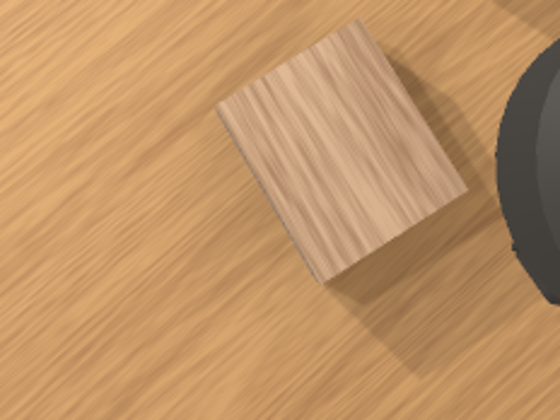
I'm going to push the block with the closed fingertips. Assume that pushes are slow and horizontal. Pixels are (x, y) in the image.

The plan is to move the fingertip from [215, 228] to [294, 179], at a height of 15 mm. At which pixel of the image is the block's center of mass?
[336, 149]

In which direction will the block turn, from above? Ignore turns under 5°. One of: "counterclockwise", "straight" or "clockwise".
straight
